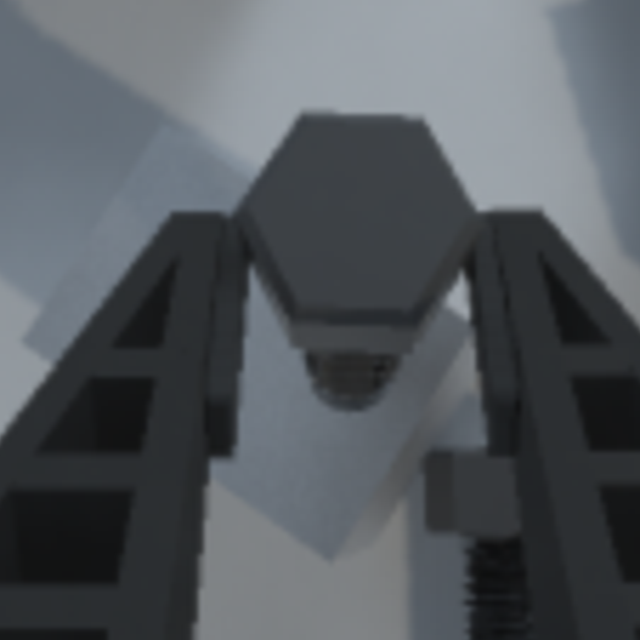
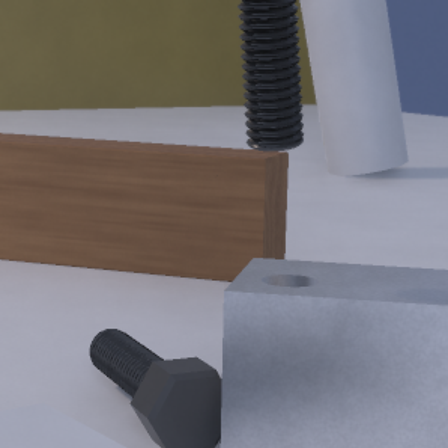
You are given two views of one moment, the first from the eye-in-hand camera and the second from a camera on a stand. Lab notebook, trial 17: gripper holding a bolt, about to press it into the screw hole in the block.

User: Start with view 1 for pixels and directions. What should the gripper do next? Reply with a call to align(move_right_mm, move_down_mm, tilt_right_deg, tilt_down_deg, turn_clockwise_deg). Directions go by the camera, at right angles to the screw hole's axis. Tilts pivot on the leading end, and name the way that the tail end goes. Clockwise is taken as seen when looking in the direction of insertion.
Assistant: align(-4.7, 0.4, -9, 8, 0)
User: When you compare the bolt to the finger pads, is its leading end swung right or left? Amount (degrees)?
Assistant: 0 degrees
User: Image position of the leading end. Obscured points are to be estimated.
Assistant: [352, 350]
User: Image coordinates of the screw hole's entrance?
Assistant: [350, 365]
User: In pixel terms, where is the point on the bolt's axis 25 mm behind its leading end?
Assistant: [354, 300]
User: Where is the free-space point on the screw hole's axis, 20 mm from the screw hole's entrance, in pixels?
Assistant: [325, 358]
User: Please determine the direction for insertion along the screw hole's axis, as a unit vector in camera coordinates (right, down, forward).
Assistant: [0.16, 0.26, 0.95]
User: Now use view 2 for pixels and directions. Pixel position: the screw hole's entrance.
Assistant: [290, 280]
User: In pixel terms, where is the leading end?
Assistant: [275, 143]
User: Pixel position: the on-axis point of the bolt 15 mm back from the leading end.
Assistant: [271, 69]
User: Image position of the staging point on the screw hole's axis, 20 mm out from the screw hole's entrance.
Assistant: [293, 186]
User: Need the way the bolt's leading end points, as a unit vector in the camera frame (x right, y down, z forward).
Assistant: [0.05, 0.89, 0.45]
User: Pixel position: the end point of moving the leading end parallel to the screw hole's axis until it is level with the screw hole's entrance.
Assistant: [270, 282]
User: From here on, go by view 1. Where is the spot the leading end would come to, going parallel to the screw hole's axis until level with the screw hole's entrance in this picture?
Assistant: [384, 362]
